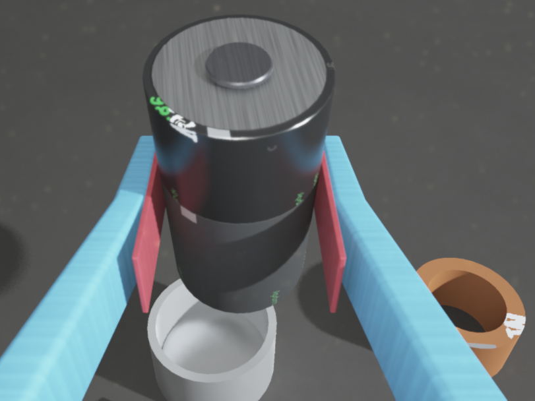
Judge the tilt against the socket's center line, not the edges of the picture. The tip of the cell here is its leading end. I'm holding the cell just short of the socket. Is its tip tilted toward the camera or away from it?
Away from the camera.

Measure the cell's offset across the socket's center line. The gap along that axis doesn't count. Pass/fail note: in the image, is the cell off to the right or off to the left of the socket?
Off to the right

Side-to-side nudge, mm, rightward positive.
-8.2 mm

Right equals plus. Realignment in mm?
-8.2 mm

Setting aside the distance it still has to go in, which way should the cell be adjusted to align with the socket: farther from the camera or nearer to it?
Farther

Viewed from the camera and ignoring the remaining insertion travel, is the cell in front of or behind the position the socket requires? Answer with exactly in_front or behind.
in_front

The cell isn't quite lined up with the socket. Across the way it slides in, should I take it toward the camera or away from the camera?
away
